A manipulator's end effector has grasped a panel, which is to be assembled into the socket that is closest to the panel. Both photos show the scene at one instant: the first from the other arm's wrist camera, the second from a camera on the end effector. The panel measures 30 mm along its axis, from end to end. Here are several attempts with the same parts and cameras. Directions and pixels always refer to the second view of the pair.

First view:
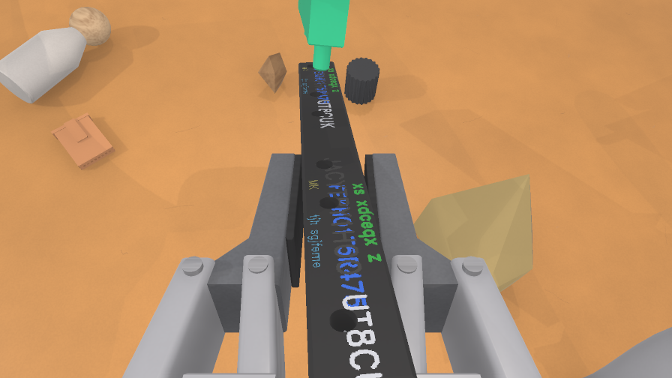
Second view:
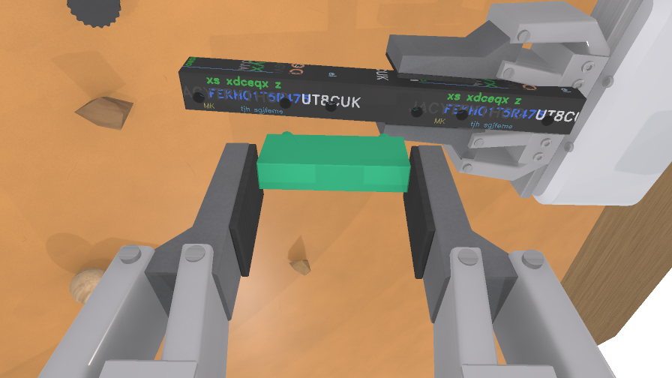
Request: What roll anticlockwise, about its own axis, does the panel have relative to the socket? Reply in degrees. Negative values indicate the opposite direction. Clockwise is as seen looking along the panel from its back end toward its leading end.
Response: 2.6
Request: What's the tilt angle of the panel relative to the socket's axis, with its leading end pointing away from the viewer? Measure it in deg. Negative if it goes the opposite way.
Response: 7.5
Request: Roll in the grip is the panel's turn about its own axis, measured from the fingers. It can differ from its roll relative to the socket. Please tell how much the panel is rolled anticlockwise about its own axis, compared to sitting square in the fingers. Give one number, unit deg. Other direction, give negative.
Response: -0.2

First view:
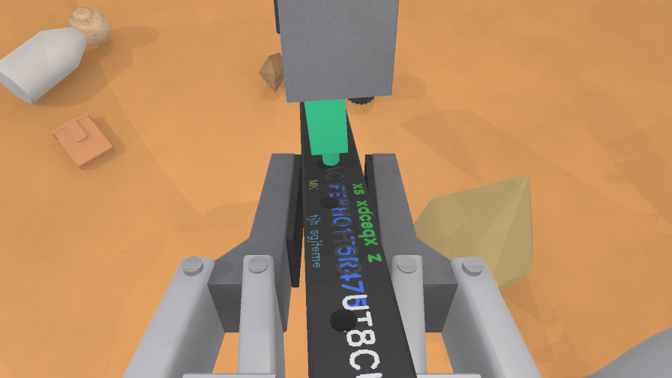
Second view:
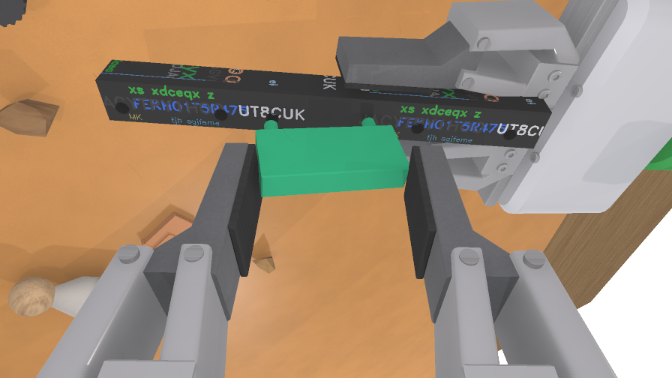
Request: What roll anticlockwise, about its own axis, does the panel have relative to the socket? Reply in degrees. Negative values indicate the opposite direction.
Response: -2.9
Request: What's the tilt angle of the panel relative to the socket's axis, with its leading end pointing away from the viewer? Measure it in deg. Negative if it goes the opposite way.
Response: -4.0
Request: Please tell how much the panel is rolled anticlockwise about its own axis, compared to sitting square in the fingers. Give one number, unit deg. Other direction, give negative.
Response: -7.3
